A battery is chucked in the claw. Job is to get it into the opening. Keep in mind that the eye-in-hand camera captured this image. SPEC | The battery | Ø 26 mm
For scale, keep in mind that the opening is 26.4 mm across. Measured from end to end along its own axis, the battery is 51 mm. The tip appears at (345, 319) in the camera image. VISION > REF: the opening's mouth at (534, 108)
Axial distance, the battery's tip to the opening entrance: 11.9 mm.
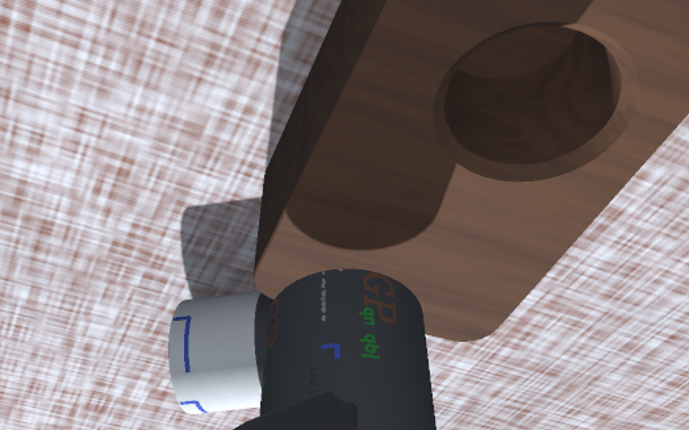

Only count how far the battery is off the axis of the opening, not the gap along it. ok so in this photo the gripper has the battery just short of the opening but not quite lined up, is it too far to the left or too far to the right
too far to the left

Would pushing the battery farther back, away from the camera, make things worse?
Yes

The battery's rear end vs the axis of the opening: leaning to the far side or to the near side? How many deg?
3° to the near side

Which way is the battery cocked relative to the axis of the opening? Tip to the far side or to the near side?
Far side
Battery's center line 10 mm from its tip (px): (346, 370)
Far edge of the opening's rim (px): (534, 172)
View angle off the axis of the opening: 41°
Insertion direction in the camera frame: [-0.02, -0.67, 0.74]
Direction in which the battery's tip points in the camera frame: [-0.03, -0.62, 0.78]
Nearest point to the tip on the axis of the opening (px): (550, 163)
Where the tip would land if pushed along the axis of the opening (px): (345, 264)
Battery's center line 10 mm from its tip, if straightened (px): (345, 372)
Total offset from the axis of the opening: 46 mm
